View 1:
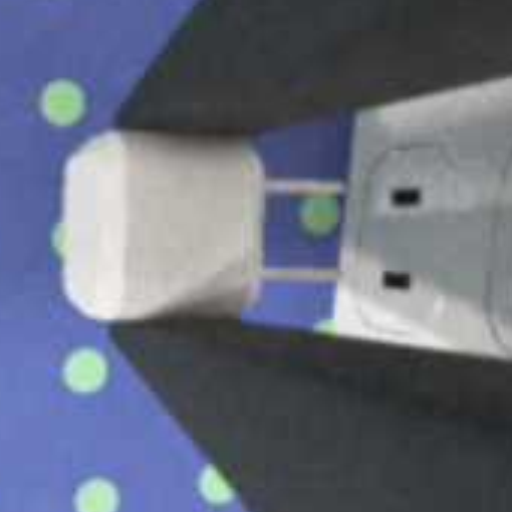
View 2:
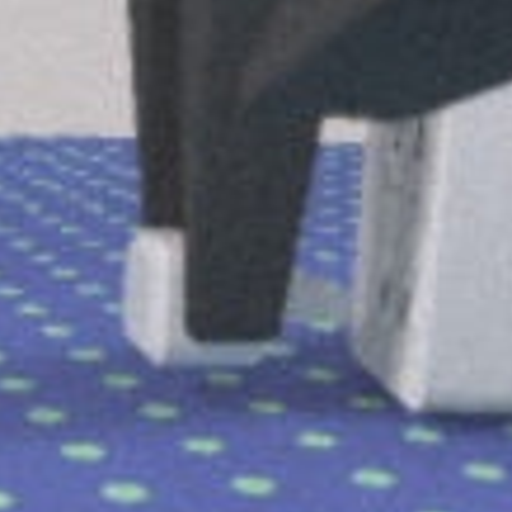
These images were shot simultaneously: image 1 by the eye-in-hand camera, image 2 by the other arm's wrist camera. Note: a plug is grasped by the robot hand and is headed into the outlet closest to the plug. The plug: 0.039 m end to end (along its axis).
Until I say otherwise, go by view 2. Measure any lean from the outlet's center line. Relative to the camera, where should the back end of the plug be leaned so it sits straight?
Away from the camera
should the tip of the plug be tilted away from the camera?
no
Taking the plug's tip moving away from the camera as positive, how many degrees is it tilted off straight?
4°
